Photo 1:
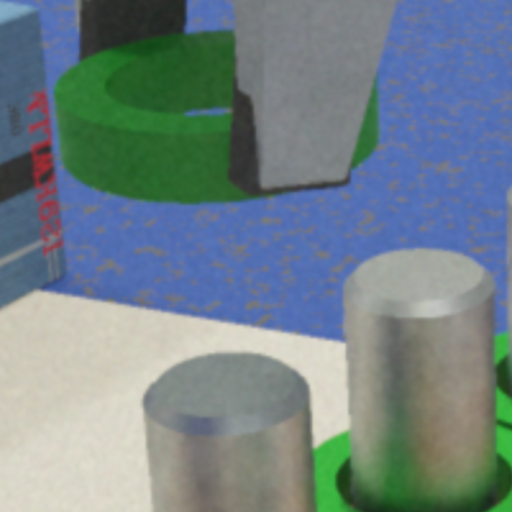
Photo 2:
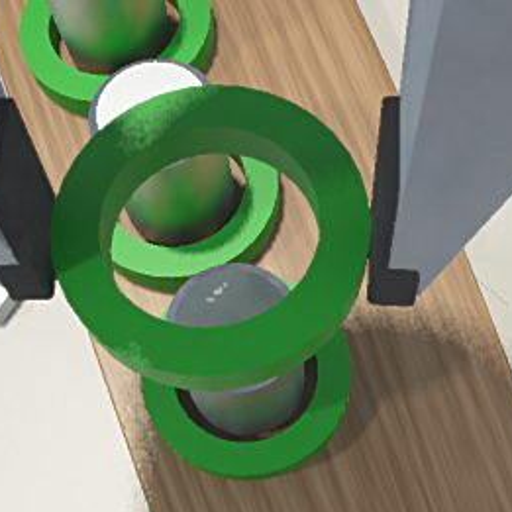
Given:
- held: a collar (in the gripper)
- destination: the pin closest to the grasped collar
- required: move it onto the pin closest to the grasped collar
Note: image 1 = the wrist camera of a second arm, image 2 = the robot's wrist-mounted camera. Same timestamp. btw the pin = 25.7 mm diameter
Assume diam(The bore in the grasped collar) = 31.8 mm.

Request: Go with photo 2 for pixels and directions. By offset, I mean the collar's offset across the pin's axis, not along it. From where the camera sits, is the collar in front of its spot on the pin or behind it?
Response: behind

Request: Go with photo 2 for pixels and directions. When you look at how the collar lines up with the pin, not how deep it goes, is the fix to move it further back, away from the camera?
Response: No
